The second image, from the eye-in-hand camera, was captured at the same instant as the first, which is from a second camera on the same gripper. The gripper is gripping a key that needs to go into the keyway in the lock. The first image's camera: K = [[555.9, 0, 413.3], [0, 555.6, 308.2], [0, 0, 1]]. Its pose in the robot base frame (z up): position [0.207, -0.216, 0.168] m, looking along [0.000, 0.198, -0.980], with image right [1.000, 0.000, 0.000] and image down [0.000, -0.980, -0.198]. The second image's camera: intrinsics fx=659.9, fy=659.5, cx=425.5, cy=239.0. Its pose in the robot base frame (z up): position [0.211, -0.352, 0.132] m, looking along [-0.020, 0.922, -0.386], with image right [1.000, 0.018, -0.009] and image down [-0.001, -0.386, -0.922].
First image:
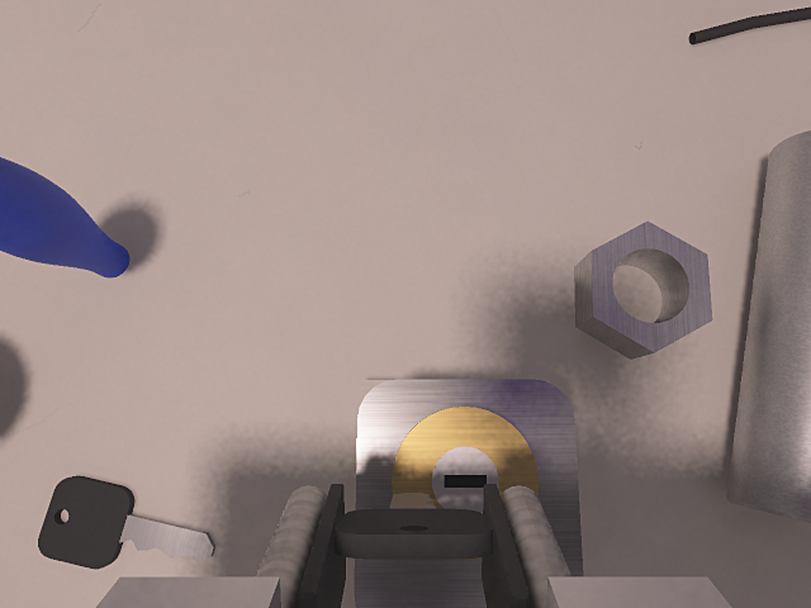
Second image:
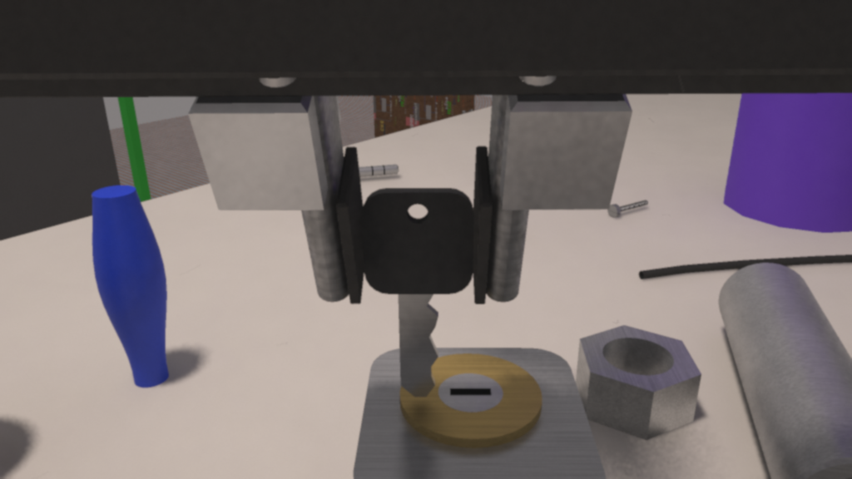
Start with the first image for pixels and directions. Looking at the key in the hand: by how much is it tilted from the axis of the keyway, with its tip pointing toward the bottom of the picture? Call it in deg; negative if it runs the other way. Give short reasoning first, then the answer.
Tip at [413, 497]
30 mm back along its center line: [413, 522]
If it were straight, that would be at [413, 522]
The difference has a component of 0.0 px toward the top of the picture
At about 6.62 px/mm, that's 0.0 / 6.62 = 0.0 mm
Its rear end leans asin(0.0 / 30) = 0° that way
Final answer: 0
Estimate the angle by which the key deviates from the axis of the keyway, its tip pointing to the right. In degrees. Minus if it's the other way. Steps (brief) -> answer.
Tip at [413, 497]
30 mm back along its center line: [413, 522]
If it were straight, that would be at [413, 522]
The difference has a component of 0.0 px to the right
At about 6.27 px/mm, that's 0.0 / 6.27 = 0.0 mm
Its rear end leans asin(0.0 / 30) = 0° that way
Final answer: 0
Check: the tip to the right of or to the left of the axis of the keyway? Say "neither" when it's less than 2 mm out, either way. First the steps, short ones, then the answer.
Tip at [413, 497], keyway at [465, 481]
Gap along the axis ≈ 1.6 mm
Pushed straight in, it lands at [413, 496]
Its miss has a component of 51.6 px to the left
Scale that way ≈ 4.63 px/mm
Offset = 51.6 / 4.63 = 11.1 mm
Final answer: left
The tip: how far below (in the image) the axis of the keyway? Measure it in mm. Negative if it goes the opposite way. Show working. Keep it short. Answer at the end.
Tip at [413, 497], keyway at [465, 481]
Gap along the axis ≈ 1.6 mm
Pushed straight in, it lands at [413, 496]
Its miss has a component of 15.2 px toward the bottom of the picture
Scale that way ≈ 4.84 px/mm
Offset = 15.2 / 4.84 = 3.1 mm
Final answer: 3.1
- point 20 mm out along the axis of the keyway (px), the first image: [475, 492]
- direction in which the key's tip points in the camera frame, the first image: [0.00, 0.20, 0.98]
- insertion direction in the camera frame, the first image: [0.00, 0.20, 0.98]
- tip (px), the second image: [420, 394]
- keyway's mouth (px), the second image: [470, 392]
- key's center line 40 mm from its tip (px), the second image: [418, 225]
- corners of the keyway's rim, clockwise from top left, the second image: [449, 388], [490, 388], [491, 395], [450, 395]
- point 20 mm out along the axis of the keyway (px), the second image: [472, 314]
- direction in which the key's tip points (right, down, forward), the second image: [0.01, 0.92, 0.39]
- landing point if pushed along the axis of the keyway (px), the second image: [420, 400]
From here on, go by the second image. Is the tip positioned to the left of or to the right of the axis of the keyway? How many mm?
left, 11.1 mm
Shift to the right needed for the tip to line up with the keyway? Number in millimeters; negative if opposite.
11.1
